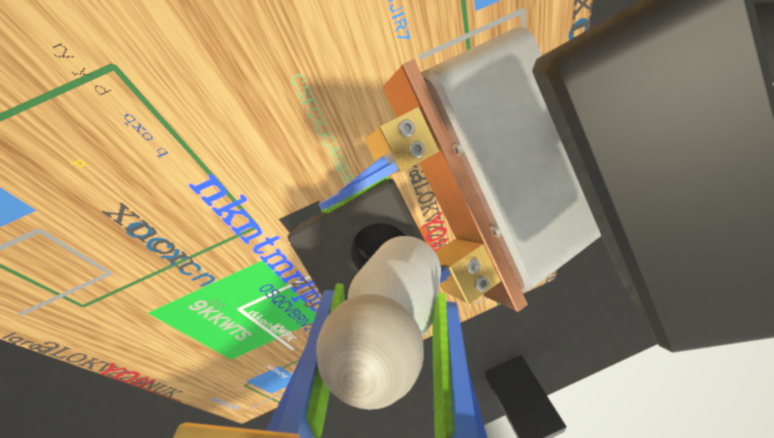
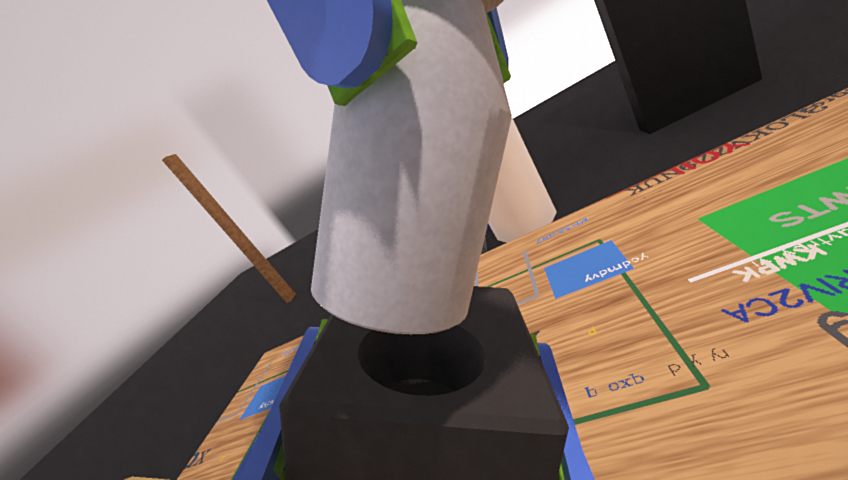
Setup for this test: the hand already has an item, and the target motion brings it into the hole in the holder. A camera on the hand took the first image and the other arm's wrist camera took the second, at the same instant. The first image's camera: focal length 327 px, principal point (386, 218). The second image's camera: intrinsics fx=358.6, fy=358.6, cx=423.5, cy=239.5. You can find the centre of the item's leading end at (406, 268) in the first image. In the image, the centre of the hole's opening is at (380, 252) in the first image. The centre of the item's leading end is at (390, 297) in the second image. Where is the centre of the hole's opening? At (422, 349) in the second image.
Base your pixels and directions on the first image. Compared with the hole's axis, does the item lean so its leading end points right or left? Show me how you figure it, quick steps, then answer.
Leading end at (406, 268)
50 mm back along its center line: (359, 371)
If it were straight, that would be at (409, 394)
The difference has a component of 51.8 px left
At about 6.52 px/mm, that's 51.8 / 6.52 = 7.9 mm
Its rear end leans asin(7.9 / 50) = 9° that way, so its leading end points right
So: right

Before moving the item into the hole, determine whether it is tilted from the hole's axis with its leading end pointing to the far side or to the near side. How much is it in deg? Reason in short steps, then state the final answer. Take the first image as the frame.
If it were straight, the item would be seen about 22° from end-on
It's seen about 20° from end-on
Its rear end leans 22 - 20 = 2° to the near side, so its leading end points to the far side
So: 2° to the far side
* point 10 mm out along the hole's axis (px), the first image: (378, 263)
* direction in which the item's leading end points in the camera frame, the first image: [0.20, -0.17, 0.97]
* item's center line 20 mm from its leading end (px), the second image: (417, 144)
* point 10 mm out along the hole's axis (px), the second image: (425, 294)
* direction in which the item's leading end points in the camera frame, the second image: [-0.18, 0.96, 0.21]
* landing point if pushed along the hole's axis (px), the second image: (388, 378)
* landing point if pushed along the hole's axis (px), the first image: (406, 254)

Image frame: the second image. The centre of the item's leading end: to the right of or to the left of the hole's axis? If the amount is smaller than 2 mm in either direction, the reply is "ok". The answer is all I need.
left
